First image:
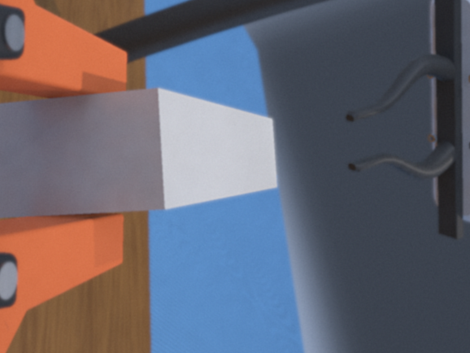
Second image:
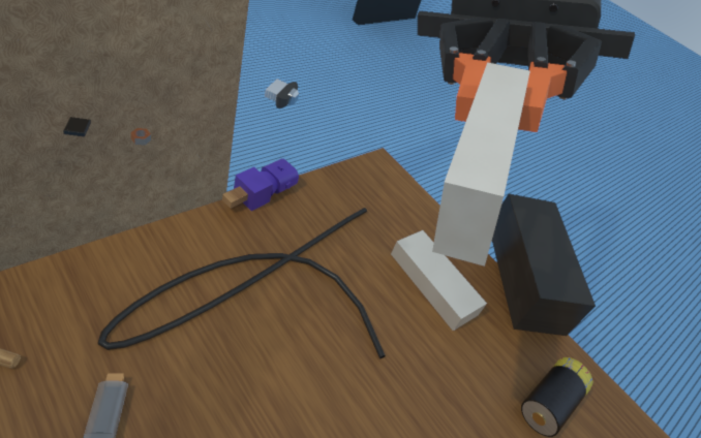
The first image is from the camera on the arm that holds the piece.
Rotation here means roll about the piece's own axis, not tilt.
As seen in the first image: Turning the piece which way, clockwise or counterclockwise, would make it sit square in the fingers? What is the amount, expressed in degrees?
Clockwise, 4.5°
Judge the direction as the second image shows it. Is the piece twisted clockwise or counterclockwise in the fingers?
Clockwise
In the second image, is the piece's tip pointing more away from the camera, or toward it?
Toward
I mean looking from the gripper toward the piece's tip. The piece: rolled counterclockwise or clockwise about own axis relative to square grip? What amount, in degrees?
Counterclockwise, 4.5°
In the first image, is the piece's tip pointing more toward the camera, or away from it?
Away
